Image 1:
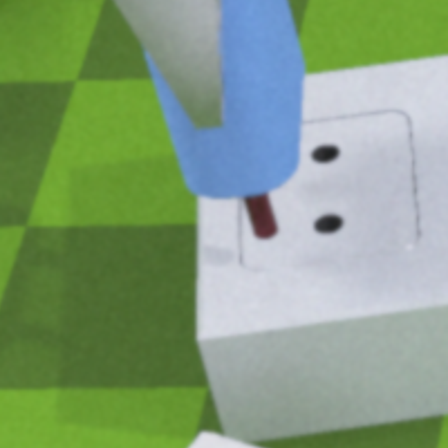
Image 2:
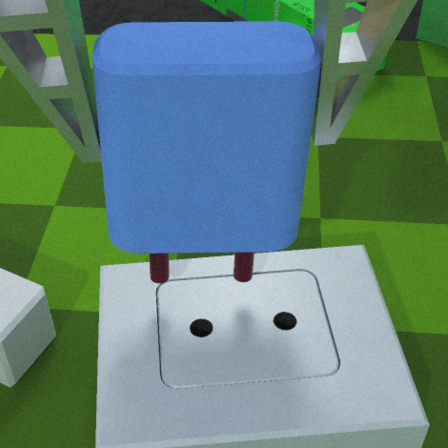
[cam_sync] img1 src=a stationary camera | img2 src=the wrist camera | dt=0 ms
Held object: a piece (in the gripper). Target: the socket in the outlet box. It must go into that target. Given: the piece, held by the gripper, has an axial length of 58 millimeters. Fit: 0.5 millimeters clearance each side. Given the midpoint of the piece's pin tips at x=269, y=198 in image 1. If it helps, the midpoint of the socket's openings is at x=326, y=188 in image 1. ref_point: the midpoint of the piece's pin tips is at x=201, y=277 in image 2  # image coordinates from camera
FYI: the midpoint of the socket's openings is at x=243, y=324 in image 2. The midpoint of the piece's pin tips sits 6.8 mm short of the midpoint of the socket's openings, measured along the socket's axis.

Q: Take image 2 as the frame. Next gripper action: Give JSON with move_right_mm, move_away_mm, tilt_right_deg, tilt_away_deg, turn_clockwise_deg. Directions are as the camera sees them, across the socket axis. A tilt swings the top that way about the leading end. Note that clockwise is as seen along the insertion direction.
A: {"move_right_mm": 9.4, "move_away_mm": -8.2, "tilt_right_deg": -2, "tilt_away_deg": -3, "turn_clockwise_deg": -3}

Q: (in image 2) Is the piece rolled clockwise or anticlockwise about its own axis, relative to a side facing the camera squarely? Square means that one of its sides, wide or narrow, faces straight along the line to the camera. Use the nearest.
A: anticlockwise

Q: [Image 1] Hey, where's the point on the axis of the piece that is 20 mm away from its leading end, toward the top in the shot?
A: x=242, y=106

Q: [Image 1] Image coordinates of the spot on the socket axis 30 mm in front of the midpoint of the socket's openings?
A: x=296, y=54

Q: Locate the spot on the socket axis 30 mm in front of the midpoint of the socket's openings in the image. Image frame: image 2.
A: x=245, y=228

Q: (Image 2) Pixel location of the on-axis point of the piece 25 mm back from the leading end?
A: x=203, y=191

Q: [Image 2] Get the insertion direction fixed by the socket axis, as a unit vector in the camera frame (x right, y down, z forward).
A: [0.04, 0.74, 0.68]

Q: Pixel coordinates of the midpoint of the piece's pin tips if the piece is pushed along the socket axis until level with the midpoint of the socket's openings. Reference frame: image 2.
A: x=202, y=297

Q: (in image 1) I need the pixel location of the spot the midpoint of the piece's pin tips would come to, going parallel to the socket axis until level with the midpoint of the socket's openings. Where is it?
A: x=276, y=227

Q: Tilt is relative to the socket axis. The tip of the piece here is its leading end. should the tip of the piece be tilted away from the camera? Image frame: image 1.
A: yes

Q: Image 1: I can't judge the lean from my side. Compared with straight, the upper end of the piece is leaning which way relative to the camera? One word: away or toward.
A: away
